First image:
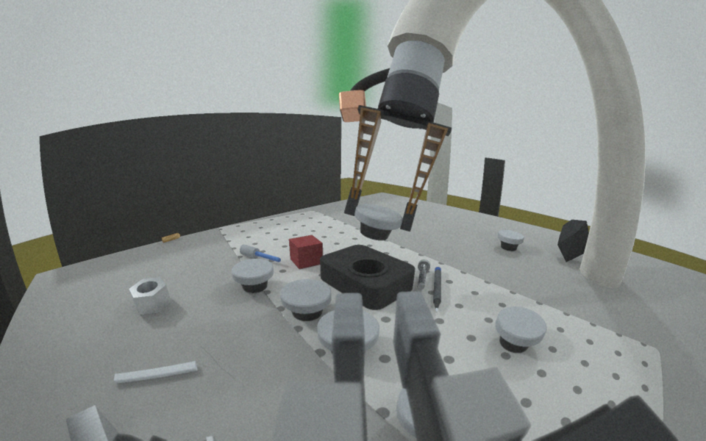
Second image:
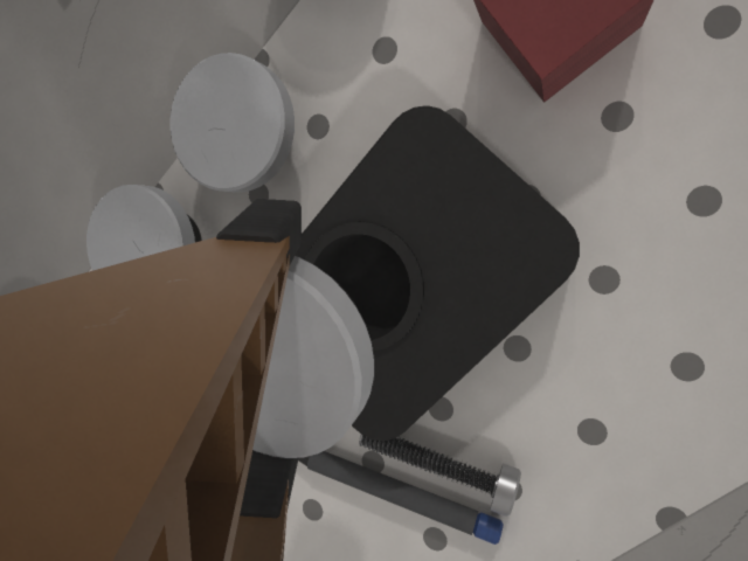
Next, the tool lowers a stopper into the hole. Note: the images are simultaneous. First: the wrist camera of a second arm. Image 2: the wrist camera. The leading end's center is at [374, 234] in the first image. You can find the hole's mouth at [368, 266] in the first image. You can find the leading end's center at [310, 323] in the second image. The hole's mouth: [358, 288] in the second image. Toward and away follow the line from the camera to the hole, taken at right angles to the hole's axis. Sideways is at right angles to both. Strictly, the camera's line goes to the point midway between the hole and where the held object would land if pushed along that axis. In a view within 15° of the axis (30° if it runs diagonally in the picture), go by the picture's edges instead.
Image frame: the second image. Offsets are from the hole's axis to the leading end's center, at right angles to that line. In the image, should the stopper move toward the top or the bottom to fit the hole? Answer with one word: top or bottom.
top

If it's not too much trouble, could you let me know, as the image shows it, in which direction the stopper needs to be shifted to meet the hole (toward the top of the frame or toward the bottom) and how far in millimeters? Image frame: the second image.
Toward the top of the frame, 4.0 mm

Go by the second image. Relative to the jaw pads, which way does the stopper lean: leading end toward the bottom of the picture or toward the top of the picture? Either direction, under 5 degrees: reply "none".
none

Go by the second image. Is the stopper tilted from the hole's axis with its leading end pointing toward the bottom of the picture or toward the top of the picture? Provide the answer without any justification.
up

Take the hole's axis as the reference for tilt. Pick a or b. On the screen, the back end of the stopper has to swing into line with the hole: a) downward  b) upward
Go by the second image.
b

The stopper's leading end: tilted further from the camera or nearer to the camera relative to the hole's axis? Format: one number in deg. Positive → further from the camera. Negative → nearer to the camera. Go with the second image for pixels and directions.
-6

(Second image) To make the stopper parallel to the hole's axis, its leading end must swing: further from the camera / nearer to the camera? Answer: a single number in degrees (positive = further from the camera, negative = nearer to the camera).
6
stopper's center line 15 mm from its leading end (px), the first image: [377, 219]
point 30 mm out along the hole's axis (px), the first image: [369, 238]
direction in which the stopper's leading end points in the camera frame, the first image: [-0.21, 0.92, 0.33]
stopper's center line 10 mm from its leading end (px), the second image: [289, 339]
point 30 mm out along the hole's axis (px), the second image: [315, 303]
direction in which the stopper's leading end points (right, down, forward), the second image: [0.36, -0.29, 0.88]
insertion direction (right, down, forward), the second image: [0.34, -0.10, 0.93]
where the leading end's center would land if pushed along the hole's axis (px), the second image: [360, 301]
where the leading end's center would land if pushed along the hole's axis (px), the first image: [372, 266]

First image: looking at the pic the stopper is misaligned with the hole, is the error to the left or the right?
to the right

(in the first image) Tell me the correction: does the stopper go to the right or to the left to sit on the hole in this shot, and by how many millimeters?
To the left, 4.1 millimeters

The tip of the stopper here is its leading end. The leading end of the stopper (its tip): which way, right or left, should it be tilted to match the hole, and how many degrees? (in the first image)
Right, 11°

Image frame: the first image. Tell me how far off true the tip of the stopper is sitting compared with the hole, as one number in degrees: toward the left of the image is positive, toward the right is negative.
11°
